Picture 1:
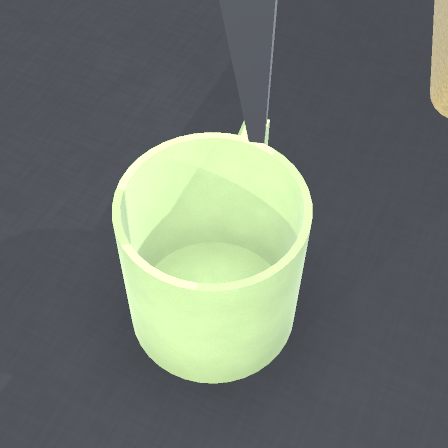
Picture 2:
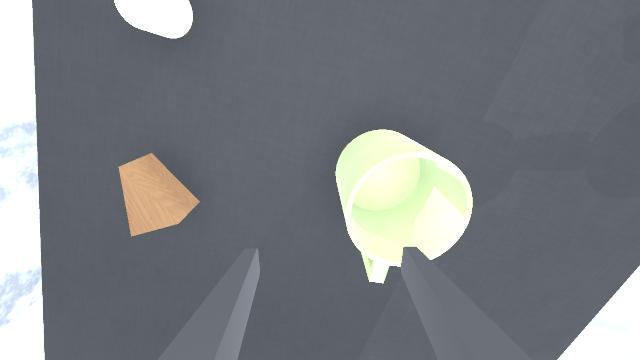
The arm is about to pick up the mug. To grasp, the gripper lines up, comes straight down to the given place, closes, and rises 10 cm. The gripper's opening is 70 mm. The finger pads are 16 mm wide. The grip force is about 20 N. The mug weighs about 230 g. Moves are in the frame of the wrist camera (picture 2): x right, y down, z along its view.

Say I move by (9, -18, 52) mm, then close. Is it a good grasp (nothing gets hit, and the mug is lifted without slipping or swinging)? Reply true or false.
true
